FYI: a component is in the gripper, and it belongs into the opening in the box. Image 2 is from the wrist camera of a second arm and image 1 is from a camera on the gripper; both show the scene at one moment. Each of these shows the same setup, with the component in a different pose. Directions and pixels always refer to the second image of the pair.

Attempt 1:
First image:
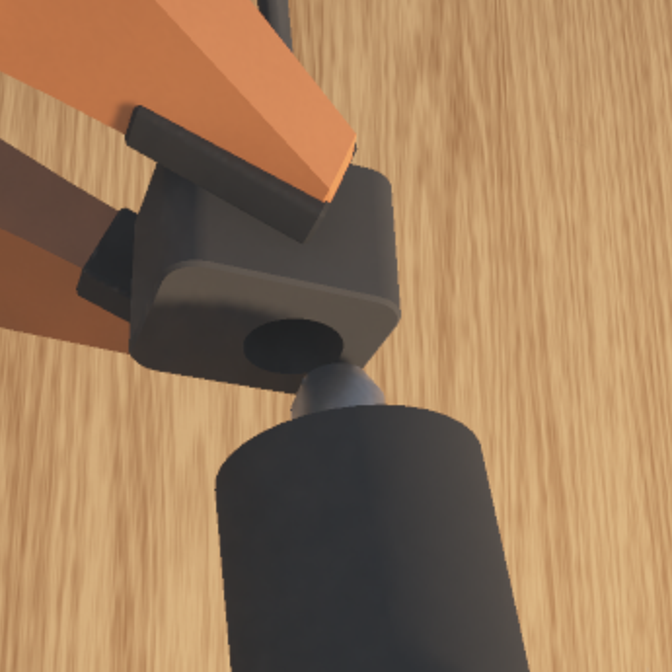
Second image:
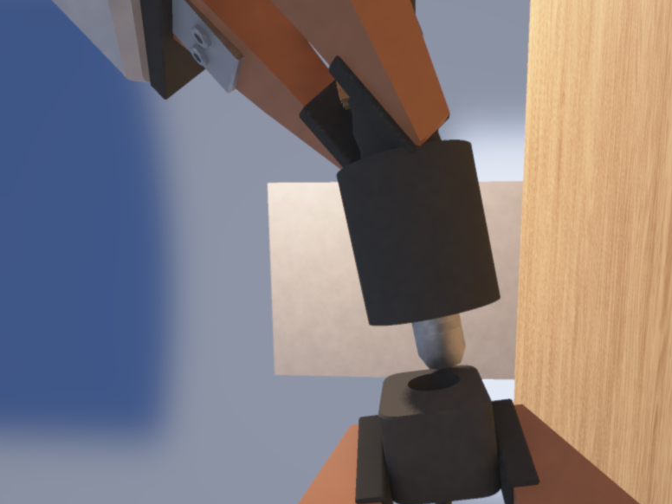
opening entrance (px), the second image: (433,381)
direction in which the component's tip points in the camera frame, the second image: [0.21, 0.97, 0.10]

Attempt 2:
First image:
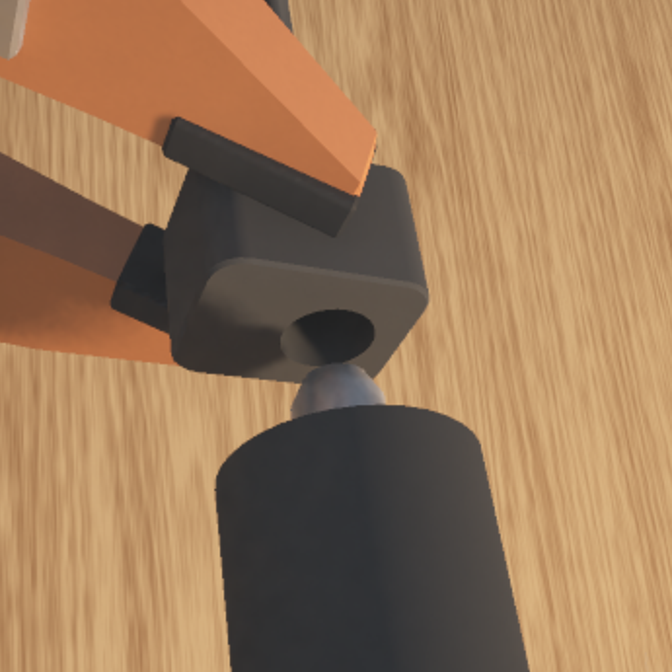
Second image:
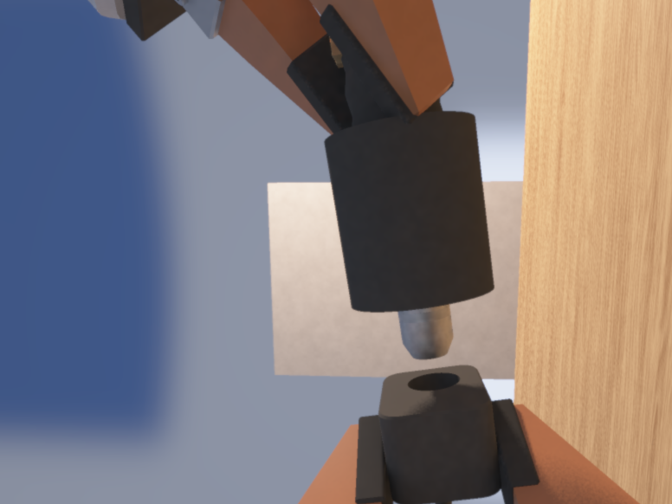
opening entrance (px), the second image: (433,381)
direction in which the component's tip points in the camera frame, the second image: [0.15, 0.97, 0.17]
